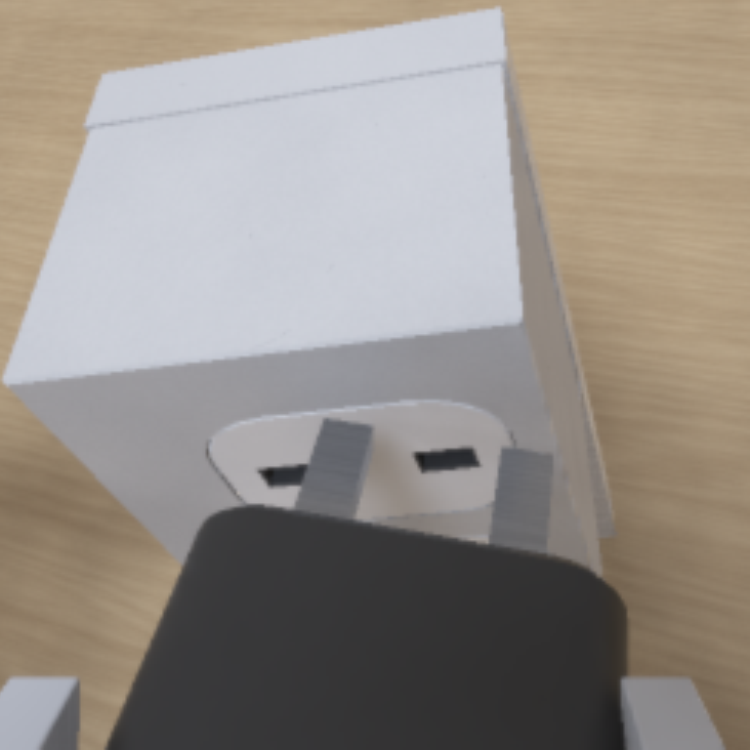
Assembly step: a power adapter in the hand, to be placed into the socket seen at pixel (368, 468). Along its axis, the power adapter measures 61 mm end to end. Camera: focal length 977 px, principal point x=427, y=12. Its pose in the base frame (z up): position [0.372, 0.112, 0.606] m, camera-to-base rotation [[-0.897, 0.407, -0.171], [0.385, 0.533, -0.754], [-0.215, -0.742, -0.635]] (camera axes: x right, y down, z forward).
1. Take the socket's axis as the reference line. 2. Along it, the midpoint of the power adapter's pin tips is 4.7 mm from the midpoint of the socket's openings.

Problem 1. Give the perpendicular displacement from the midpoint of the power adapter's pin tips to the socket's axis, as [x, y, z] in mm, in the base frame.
[11.7, -5.0, -14.3]
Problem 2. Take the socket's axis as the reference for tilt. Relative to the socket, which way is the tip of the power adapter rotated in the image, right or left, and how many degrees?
Right, 11 degrees
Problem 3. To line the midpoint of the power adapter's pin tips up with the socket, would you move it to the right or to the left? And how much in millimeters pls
8.9 mm left
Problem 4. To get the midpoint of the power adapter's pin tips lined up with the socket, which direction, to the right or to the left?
left
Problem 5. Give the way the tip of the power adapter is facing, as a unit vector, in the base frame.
[-0.48, -0.83, -0.28]
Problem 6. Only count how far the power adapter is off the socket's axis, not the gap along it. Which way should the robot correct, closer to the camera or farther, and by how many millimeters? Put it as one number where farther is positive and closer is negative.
+16.9 mm
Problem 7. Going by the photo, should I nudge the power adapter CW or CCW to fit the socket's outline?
Nudge it 12° CCW.
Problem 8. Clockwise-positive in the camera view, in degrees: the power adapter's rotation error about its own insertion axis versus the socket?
12°
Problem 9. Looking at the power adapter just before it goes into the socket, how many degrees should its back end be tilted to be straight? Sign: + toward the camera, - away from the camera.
-15°
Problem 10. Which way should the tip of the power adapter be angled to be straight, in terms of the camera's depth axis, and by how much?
Toward the camera, 15°
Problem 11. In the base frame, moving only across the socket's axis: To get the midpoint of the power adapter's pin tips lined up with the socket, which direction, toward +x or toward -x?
+x
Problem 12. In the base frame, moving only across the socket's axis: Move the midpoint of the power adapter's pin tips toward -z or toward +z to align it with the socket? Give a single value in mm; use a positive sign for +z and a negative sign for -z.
-14.3
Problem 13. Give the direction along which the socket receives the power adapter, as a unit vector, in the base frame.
[-0.39, -0.92, 0.00]
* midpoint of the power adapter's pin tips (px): x=437, y=444
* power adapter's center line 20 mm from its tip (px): x=405, y=601
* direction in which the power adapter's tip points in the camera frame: [0.18, -0.43, 0.89]
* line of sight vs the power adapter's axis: 50 degrees
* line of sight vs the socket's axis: 66 degrees
